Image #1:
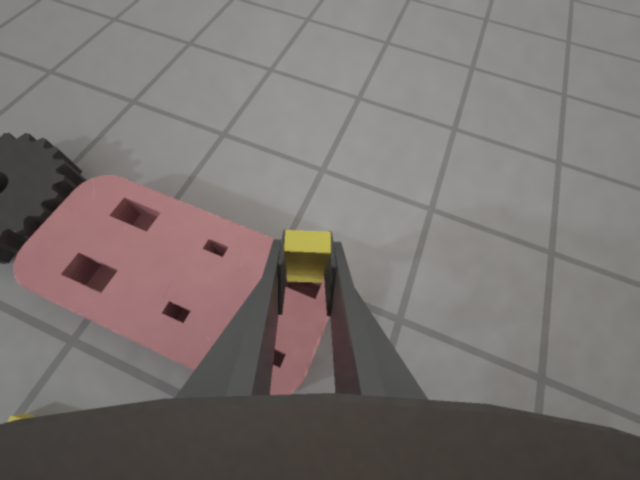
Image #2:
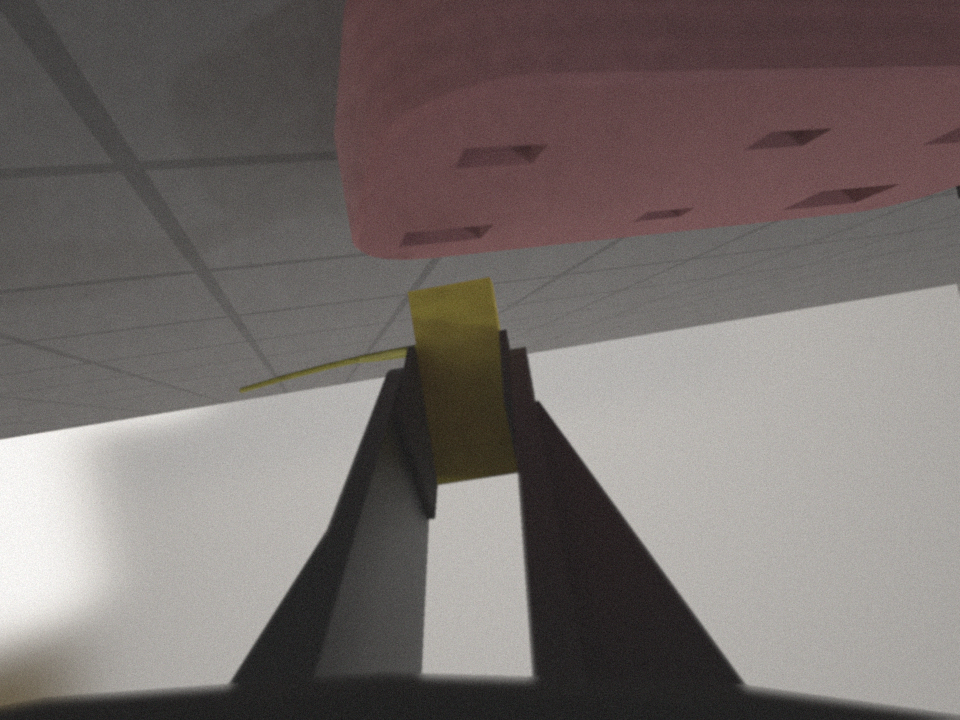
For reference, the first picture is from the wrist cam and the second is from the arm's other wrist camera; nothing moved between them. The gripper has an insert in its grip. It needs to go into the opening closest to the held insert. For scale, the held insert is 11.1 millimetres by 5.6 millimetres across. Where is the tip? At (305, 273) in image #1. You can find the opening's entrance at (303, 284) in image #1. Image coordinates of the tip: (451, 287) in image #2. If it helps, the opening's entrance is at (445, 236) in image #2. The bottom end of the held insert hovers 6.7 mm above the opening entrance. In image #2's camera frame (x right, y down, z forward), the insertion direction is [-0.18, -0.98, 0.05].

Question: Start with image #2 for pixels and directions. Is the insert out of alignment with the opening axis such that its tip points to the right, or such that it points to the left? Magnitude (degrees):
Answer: right, 1°
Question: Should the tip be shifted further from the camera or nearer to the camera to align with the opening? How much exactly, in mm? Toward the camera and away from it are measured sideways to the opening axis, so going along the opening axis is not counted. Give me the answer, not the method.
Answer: nearer, 2 mm
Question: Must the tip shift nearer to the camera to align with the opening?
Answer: yes
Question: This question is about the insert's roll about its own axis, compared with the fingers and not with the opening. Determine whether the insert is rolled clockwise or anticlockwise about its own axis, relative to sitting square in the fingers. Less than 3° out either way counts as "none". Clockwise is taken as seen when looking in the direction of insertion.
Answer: none
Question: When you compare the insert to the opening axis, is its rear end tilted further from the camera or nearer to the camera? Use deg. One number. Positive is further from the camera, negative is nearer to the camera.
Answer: 0
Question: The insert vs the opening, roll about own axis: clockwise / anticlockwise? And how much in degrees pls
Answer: anticlockwise, 22°
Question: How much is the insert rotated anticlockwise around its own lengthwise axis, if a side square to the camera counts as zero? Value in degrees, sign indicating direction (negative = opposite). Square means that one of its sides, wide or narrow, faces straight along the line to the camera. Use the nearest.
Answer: 7
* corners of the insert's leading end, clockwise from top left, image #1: (288, 264), (322, 266), (322, 282), (287, 281)
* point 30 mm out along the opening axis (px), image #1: (303, 250)
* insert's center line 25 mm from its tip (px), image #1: (307, 242)
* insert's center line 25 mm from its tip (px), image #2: (481, 470)
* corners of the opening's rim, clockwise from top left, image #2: (405, 232), (493, 224), (480, 238), (398, 247)
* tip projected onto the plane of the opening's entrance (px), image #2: (442, 239)
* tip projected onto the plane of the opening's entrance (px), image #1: (305, 279)
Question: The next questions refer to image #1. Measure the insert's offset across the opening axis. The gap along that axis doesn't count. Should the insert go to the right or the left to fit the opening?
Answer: It should go to the left.
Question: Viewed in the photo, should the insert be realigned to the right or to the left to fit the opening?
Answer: Left
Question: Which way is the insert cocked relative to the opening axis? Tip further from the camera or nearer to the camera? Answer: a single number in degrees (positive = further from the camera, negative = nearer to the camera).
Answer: 0
